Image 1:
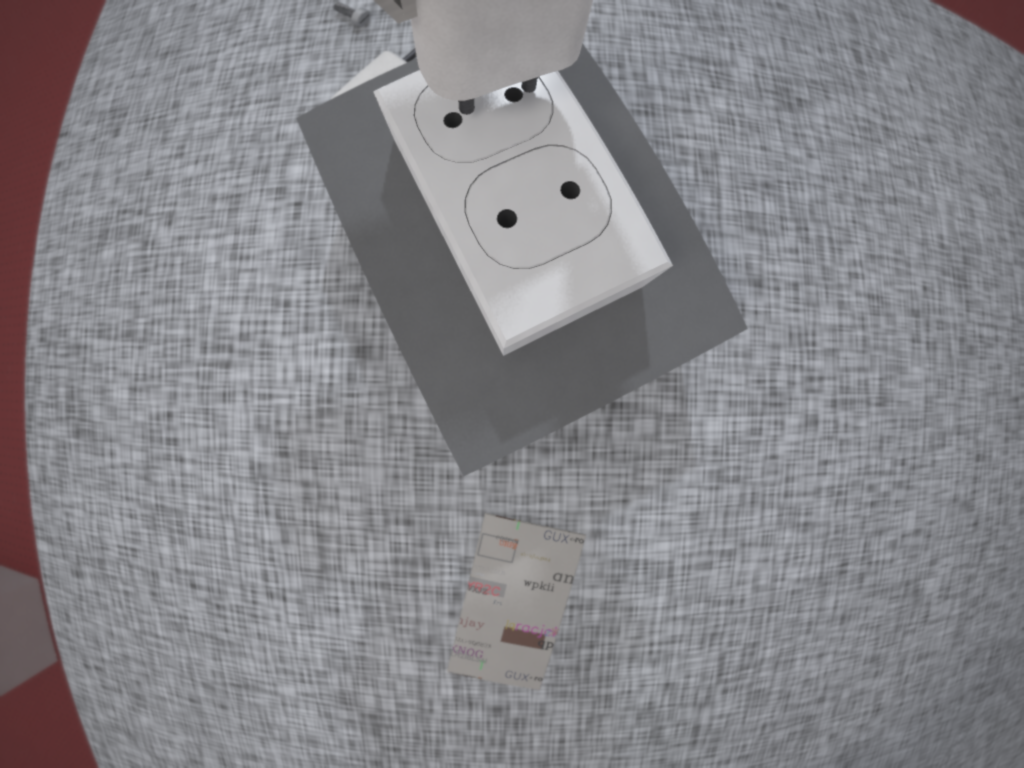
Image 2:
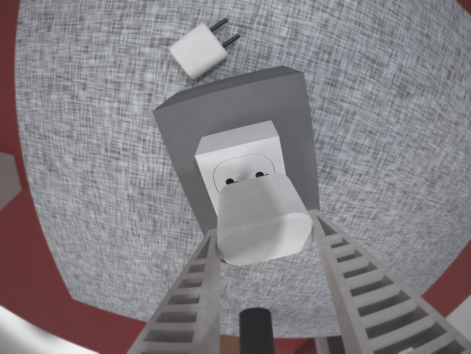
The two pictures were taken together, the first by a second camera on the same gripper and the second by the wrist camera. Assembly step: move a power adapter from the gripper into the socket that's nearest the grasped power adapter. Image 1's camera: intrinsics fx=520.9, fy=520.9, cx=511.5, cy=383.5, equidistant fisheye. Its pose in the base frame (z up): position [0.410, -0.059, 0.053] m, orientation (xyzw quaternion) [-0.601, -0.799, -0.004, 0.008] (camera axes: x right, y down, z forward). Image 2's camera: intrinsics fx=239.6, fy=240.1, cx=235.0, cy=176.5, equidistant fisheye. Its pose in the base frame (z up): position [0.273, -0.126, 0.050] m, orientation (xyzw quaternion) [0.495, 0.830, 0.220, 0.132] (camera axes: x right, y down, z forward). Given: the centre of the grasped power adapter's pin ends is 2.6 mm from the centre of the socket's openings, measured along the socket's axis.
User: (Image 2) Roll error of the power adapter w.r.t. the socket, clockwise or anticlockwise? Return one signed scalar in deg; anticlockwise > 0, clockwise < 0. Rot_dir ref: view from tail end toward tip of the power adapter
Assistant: -1
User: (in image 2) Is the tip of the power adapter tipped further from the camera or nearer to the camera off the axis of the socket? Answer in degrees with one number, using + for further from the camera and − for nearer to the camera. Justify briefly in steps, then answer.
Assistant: Tip at (252, 180)
50 mm back along its center line: (264, 230)
If it were straight, that would be at (258, 237)
The difference has a component of 6.2 px nearer to the camera
At about 1.64 px/mm, that's 6.2 / 1.64 = 3.8 mm
Its tail end leans asin(3.8 / 50) = 4° that way, so its tip points further from the camera
=> +4
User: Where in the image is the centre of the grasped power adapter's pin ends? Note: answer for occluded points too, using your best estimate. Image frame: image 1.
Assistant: (498, 98)
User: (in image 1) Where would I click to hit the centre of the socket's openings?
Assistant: (483, 106)
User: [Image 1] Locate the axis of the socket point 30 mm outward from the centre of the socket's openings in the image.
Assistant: (479, 44)
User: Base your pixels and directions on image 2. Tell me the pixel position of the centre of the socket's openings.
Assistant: (244, 178)
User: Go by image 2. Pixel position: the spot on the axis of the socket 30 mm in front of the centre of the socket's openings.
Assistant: (246, 208)
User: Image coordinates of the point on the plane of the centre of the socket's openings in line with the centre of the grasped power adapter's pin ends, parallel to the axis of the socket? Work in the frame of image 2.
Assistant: (251, 178)
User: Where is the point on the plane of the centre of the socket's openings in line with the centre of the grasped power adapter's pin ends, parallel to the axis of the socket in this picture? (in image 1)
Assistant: (498, 102)
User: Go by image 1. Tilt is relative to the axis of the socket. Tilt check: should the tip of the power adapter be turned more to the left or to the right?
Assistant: right
